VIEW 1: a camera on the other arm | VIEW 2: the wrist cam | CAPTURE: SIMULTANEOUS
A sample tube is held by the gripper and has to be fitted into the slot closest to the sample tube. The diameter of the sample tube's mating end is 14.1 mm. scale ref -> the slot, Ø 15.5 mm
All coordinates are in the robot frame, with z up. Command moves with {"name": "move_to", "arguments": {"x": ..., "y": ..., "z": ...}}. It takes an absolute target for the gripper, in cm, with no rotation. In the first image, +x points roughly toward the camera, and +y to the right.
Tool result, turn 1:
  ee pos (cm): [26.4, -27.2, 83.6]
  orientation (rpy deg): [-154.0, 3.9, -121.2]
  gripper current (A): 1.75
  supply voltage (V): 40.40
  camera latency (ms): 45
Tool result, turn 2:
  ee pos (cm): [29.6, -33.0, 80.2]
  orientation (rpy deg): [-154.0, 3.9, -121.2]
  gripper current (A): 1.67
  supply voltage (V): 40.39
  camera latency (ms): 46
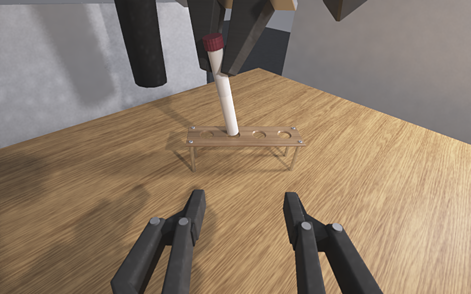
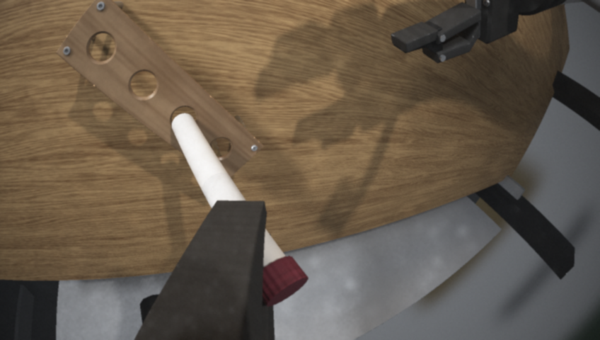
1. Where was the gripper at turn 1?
[26.4, -27.2, 83.6]

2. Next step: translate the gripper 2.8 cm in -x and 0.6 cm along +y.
{"name": "move_to", "arguments": {"x": 26.8, "y": -32.4, "z": 80.2}}

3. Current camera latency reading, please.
46 ms
